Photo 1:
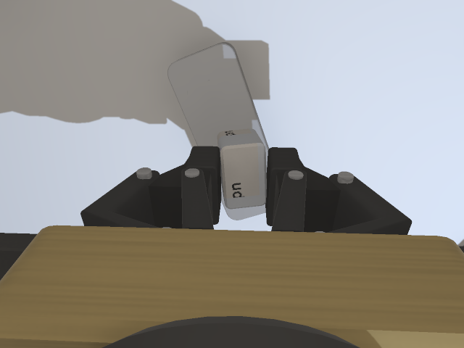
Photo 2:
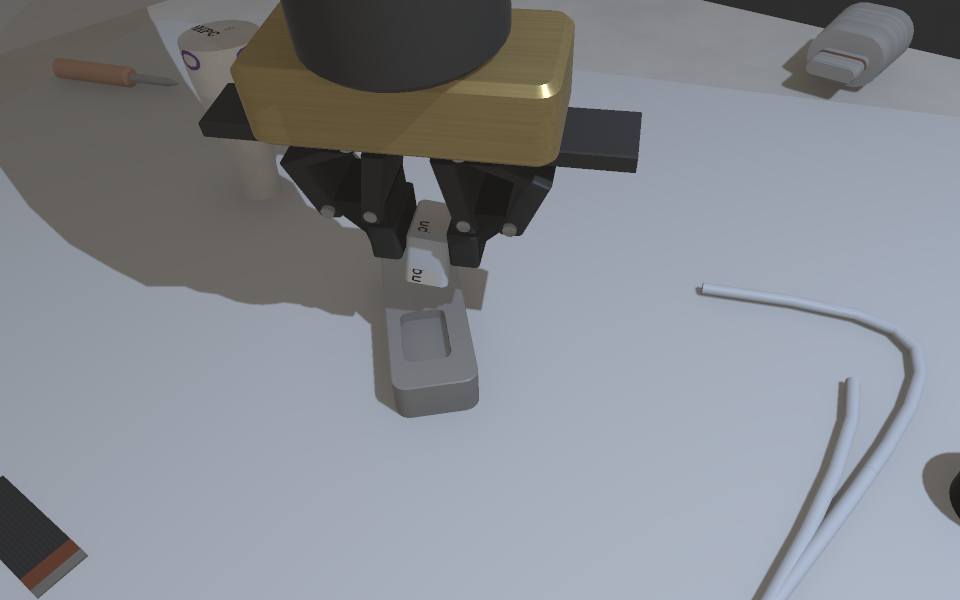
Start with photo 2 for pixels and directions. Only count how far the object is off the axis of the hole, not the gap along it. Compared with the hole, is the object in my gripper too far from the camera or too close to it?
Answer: It's too far from the camera.

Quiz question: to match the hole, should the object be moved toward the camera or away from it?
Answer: Toward it

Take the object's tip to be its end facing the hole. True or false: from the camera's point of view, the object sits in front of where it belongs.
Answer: False

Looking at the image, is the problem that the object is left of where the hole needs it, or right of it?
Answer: It's right of it.

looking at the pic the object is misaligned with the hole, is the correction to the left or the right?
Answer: to the left

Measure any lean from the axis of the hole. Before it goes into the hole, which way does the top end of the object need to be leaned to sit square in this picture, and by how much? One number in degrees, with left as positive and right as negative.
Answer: 8°

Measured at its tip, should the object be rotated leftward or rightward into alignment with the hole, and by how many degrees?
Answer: Rightward, 8°

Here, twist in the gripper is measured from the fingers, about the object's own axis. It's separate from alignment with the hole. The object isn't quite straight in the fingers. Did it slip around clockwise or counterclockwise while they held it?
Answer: It slipped around counterclockwise, 4 degrees.

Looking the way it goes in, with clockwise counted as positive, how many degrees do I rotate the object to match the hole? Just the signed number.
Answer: -16
